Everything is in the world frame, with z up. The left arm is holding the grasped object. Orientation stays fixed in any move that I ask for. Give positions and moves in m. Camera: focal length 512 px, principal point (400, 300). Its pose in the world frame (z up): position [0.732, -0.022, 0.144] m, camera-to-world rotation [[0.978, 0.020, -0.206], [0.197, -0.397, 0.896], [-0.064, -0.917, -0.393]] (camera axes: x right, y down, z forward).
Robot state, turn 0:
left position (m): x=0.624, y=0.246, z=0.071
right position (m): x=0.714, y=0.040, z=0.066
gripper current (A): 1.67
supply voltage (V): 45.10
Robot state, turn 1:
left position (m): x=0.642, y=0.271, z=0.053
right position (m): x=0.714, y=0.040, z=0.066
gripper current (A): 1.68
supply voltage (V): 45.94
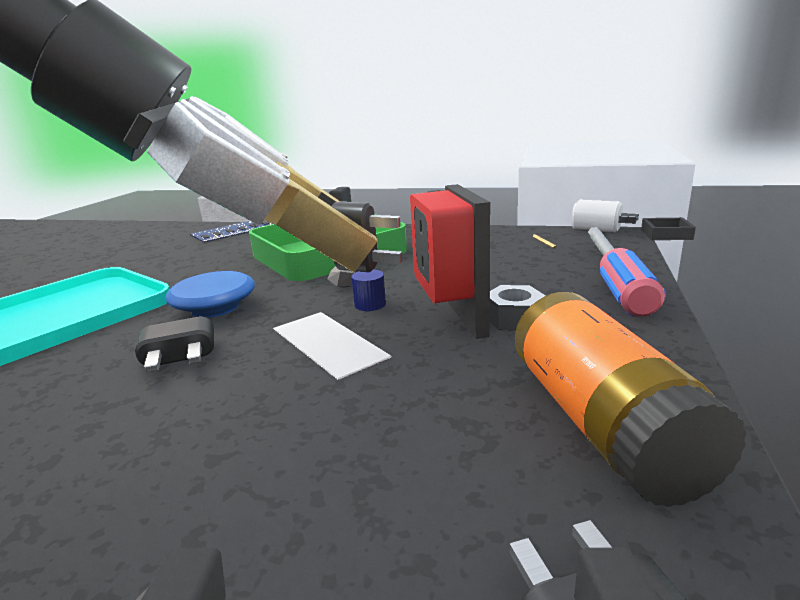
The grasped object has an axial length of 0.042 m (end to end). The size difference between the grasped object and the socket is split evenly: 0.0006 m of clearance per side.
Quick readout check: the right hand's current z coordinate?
0.066
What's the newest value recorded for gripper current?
1.68 A
